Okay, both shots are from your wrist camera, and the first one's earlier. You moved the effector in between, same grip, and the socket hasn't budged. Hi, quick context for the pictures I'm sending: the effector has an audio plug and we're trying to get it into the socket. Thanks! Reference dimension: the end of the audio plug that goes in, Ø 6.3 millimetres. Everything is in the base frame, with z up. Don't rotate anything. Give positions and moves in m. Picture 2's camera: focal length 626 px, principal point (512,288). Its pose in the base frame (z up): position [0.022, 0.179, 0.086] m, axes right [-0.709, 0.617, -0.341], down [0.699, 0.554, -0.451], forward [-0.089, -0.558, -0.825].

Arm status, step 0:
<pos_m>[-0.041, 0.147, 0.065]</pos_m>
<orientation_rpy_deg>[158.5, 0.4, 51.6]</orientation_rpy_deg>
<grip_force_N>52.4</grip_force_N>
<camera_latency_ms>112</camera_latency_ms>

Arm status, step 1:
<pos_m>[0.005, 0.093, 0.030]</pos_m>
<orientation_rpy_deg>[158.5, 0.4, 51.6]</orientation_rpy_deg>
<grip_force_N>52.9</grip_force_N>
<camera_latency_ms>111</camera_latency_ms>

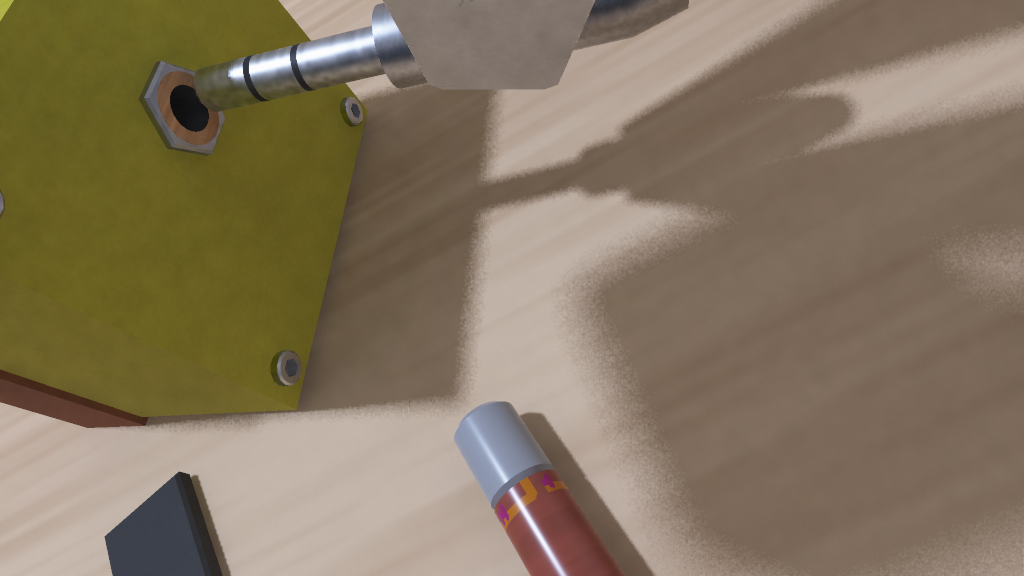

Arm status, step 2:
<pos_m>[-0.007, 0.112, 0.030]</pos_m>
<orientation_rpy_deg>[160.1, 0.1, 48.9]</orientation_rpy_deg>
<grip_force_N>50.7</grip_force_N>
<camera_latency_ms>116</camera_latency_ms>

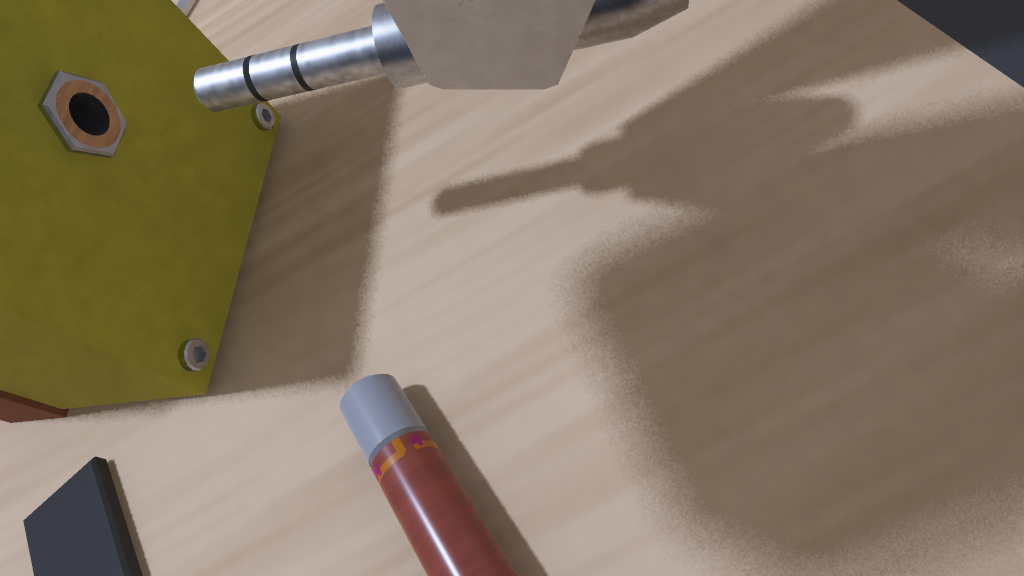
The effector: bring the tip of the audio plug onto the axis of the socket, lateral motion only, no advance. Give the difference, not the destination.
[-0.001, -0.001, 0.001]

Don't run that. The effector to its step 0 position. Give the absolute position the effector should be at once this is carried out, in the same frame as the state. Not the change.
[-0.041, 0.147, 0.065]
